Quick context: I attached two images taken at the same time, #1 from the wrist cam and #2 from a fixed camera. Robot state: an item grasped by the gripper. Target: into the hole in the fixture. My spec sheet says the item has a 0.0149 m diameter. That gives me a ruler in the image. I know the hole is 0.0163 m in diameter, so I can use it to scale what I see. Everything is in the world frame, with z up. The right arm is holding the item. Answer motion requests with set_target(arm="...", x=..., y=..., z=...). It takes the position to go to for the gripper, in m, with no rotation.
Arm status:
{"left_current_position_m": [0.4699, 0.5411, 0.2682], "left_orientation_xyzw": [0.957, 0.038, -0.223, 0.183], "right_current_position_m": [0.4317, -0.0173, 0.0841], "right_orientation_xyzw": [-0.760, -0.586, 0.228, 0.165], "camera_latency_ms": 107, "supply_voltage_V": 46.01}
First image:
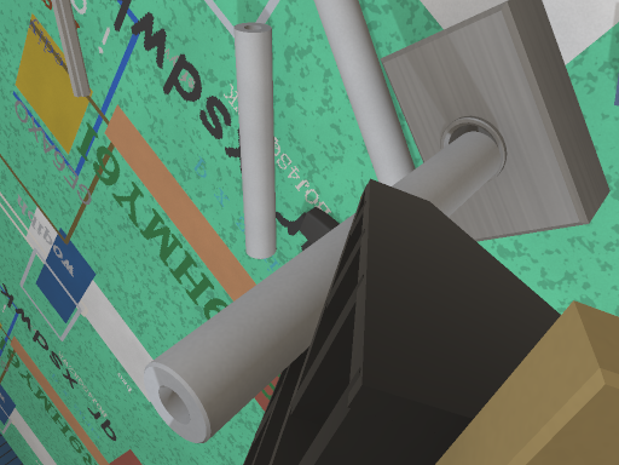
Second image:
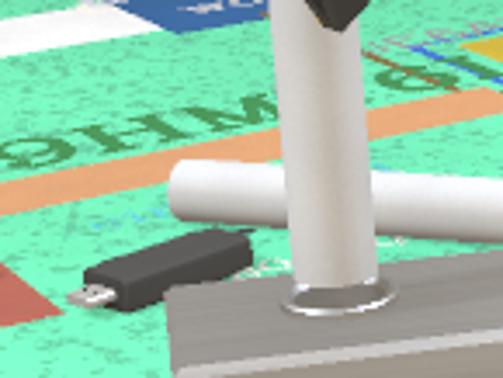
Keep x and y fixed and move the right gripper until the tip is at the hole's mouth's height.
set_target(arm="right", x=0.4317, y=-0.0173, z=0.0794)
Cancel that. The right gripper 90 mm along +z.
set_target(arm="right", x=0.4317, y=-0.0173, z=0.1741)
